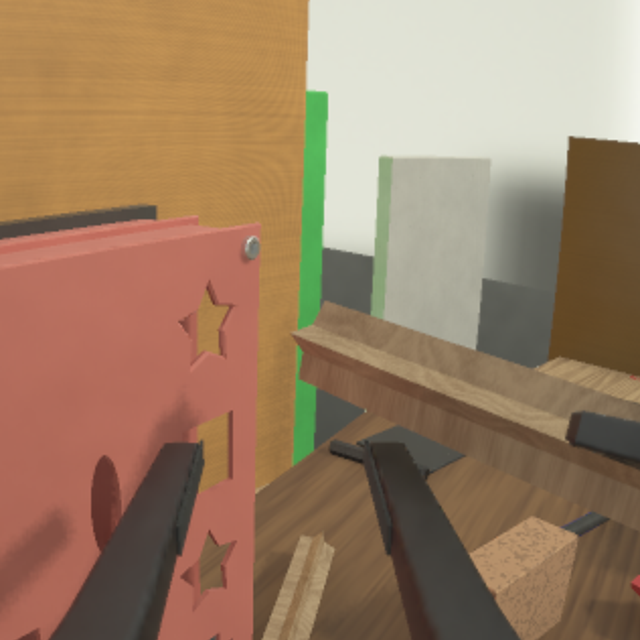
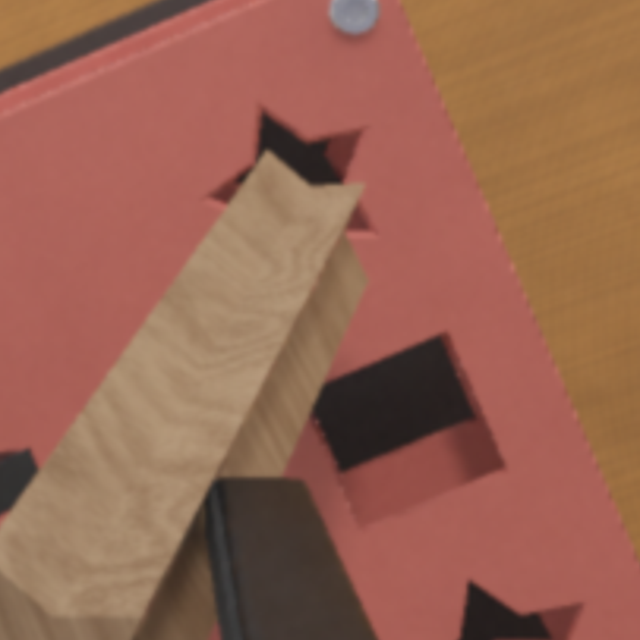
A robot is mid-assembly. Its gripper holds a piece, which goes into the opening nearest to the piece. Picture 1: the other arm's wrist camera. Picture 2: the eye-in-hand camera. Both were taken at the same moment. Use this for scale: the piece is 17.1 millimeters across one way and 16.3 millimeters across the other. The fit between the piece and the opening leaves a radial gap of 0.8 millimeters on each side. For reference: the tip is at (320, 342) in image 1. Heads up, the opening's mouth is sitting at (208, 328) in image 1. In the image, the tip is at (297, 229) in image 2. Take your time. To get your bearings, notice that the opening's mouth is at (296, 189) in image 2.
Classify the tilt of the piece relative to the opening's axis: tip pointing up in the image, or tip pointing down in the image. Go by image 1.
Up
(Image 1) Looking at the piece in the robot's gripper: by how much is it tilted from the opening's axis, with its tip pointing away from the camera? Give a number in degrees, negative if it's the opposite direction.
17
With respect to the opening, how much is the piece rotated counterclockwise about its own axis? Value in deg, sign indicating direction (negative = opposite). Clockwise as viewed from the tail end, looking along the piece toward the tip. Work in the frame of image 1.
-3
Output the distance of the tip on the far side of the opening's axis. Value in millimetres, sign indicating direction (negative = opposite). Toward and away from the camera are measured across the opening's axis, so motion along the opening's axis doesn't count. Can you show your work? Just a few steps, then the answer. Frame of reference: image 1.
Image 1: tip at (320, 342), opening at (208, 328)
Image 2: tip at (297, 229), opening at (296, 189)
Let g be the gap along the axis, d the offset away from image 1's camera, and s the offset downward in image 1
s ≈ -2.2 mm
In image 1 it looks 23.5 mm out along the axis: 0.79 g + 0.62 d = 23.5
In image 2 it looks -1.8 mm across the axis (right is positive): 0.93 d - 0.37 s = -1.8
Solving: g = 32.0 mm, d = -2.8 mm
Answer: -2.8
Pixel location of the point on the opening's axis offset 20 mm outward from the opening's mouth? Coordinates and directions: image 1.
(278, 343)
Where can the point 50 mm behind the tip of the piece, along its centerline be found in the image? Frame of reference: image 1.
(513, 417)
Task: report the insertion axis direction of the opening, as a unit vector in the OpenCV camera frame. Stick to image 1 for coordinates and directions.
[-0.83, -0.16, 0.54]
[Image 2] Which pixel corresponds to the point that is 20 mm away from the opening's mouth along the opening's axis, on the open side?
(313, 224)
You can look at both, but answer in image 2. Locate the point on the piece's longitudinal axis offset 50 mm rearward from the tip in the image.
(174, 439)
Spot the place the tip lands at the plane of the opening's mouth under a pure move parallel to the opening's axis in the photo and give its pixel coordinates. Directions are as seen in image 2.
(272, 173)
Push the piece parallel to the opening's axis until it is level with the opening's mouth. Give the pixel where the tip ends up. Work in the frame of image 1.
(203, 317)
